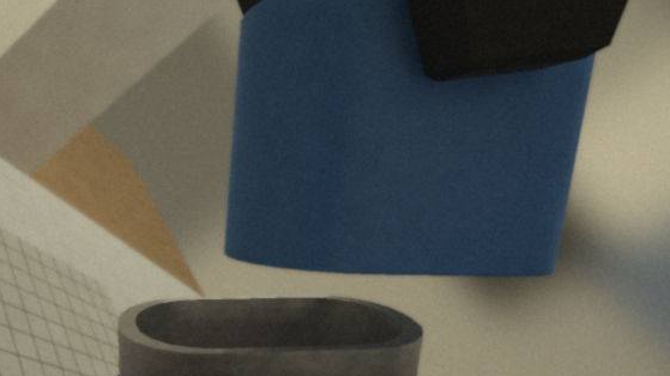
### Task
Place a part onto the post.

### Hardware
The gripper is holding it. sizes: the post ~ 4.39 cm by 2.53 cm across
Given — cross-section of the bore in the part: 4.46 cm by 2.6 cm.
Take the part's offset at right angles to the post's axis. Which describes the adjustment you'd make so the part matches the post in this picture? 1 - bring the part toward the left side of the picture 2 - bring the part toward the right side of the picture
1
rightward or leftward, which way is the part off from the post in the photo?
rightward
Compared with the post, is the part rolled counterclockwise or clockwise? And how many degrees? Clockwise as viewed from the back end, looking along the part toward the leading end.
counterclockwise, 9°
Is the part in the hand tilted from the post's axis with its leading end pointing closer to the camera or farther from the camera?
closer
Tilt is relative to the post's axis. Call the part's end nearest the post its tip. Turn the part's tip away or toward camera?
away
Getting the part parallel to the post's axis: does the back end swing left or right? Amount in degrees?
left, 1°
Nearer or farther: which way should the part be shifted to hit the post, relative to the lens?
Nearer
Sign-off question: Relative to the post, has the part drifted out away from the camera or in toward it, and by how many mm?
Out away from the camera, 8.5 mm
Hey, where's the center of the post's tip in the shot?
[264, 319]
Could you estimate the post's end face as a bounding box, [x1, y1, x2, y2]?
[117, 294, 422, 353]
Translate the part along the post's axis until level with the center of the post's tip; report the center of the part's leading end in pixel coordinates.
[373, 312]
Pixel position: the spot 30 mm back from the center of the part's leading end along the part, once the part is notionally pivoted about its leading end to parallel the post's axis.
[406, 43]
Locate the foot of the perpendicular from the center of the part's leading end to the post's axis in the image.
[267, 267]
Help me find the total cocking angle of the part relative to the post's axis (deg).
6°
